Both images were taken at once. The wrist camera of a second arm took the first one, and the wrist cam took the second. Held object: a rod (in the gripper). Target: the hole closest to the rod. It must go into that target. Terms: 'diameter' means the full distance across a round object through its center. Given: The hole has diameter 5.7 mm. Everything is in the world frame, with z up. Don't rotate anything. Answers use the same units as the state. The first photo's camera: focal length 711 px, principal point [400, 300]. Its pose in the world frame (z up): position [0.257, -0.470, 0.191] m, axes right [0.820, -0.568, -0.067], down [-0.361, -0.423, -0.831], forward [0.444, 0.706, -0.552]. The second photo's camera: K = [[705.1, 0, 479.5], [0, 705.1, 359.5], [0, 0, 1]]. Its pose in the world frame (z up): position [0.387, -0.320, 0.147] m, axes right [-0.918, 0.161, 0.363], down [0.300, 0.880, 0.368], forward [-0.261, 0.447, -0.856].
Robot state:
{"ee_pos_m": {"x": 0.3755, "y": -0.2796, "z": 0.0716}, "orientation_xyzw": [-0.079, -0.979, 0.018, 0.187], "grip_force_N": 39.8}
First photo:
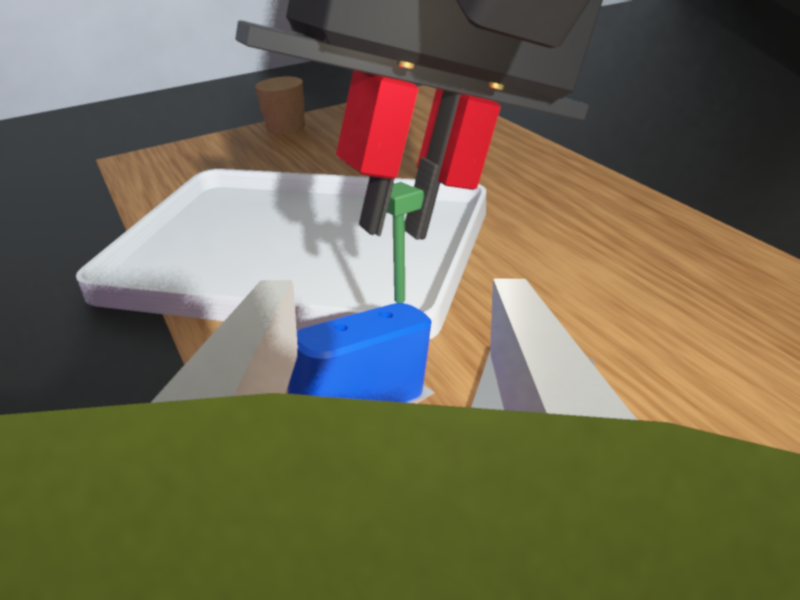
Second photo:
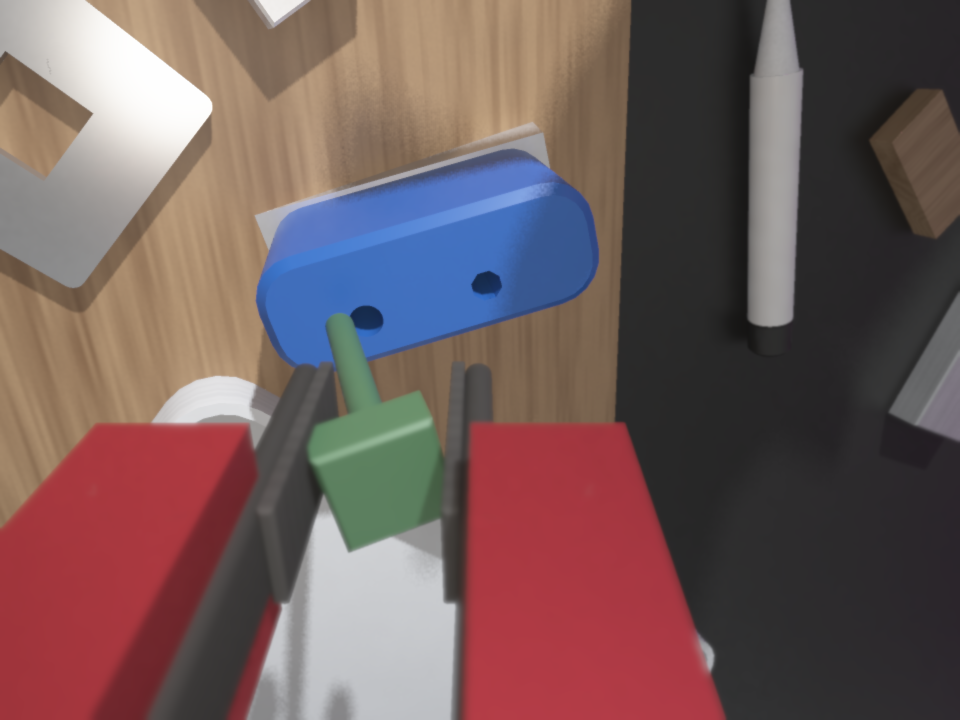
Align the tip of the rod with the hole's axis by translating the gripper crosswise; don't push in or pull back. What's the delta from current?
{"x": -0.0037, "y": 0.0030, "z": 0.0007}
